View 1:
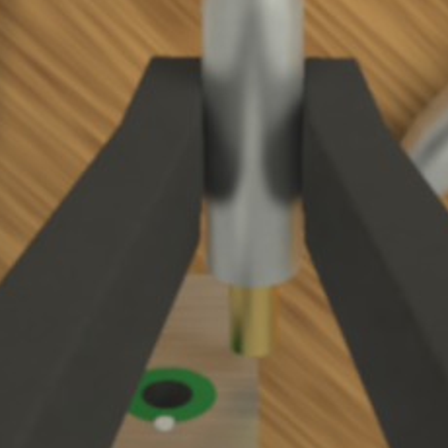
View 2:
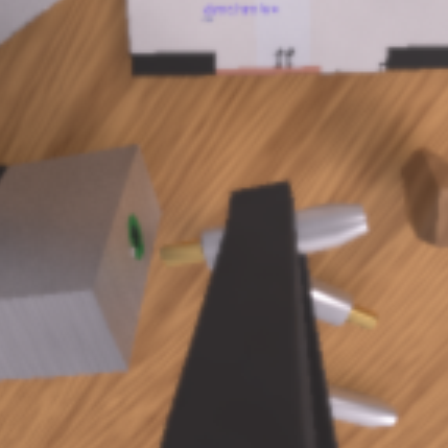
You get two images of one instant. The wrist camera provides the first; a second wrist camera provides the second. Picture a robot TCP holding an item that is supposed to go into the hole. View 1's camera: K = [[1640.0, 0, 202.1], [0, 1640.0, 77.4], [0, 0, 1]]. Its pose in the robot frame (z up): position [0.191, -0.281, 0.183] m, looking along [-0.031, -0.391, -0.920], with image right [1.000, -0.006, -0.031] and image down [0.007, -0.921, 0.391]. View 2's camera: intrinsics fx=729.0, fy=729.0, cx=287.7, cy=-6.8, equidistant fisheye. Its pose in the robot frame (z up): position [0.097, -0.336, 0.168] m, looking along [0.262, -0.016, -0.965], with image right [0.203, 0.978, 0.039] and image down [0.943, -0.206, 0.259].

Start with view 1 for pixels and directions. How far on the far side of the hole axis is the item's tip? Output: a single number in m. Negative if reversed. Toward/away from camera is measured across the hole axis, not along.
0.004
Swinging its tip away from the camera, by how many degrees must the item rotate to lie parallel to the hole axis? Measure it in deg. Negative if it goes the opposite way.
0.6
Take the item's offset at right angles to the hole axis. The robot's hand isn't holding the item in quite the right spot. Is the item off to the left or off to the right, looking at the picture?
It's off to the right.
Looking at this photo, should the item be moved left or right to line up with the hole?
It should be moved left.
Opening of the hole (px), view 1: x=167, y=394
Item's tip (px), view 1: x=253, y=350
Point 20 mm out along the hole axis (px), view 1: x=164, y=233
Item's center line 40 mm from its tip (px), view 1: x=252, y=12
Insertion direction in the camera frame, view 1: [0.01, 0.92, 0.39]
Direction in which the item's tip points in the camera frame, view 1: [0.01, 0.92, 0.38]
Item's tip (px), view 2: x=162, y=257
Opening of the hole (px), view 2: x=135, y=237
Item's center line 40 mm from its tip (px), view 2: x=330, y=225
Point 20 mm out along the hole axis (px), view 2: x=221, y=223
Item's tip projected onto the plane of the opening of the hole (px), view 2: x=150, y=258
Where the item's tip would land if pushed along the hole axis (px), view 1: x=252, y=373
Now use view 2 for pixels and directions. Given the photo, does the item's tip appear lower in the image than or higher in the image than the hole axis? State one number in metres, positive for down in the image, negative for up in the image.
0.006
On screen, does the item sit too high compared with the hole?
No
